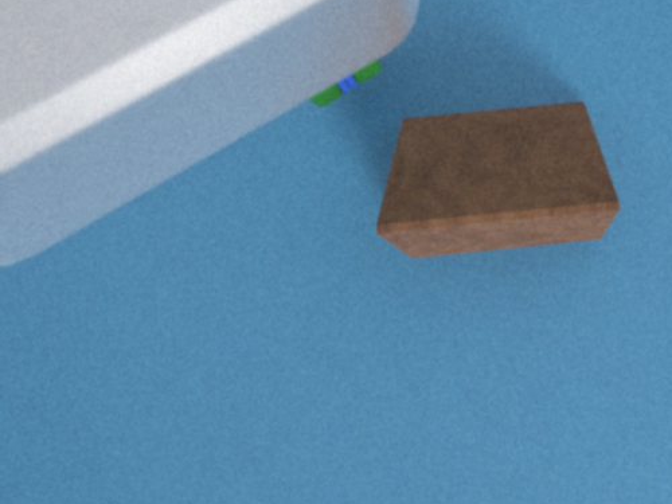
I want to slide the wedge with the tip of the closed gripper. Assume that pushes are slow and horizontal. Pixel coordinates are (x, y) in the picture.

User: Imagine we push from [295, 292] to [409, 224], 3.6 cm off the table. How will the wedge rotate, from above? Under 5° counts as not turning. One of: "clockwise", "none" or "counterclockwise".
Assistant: none
